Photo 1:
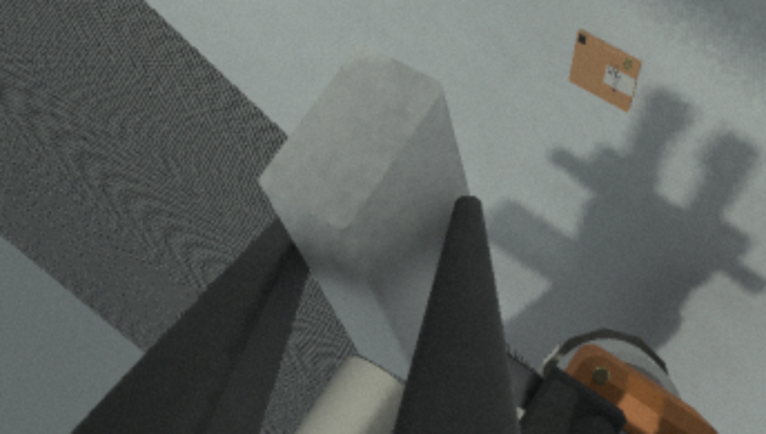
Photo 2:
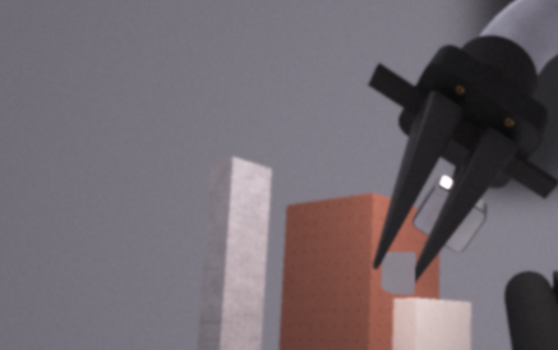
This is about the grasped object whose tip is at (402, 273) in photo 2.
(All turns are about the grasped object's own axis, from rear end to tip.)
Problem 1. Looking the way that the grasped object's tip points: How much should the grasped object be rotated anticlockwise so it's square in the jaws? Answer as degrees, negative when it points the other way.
29
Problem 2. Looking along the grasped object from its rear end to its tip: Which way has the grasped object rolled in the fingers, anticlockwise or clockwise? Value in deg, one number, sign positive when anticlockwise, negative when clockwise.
-29
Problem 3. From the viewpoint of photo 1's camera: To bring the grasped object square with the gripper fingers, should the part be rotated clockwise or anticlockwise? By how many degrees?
anticlockwise, 29 deg
